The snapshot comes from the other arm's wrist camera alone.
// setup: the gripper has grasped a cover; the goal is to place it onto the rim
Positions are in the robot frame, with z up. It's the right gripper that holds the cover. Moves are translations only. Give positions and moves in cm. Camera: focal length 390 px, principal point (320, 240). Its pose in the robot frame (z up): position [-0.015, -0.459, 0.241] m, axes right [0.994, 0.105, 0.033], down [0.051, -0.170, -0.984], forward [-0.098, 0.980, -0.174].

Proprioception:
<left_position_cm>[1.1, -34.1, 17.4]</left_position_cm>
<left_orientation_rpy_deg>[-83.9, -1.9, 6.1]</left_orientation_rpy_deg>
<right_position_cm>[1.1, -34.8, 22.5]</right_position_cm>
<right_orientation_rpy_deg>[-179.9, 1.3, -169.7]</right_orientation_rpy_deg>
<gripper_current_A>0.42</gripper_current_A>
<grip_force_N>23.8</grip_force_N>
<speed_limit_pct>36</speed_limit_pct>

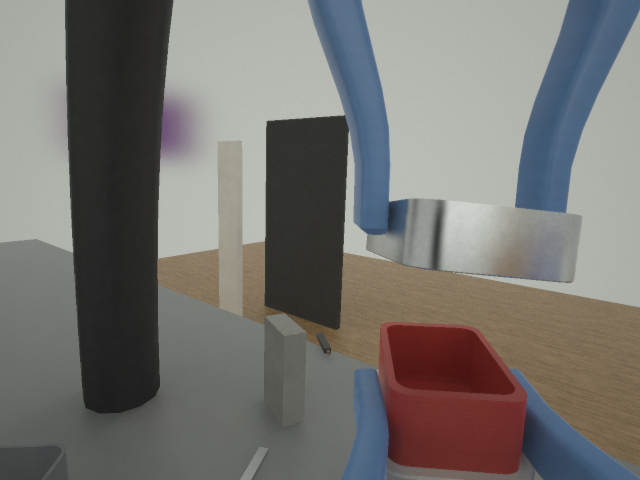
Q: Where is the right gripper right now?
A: [1.1, -34.8, 22.5]
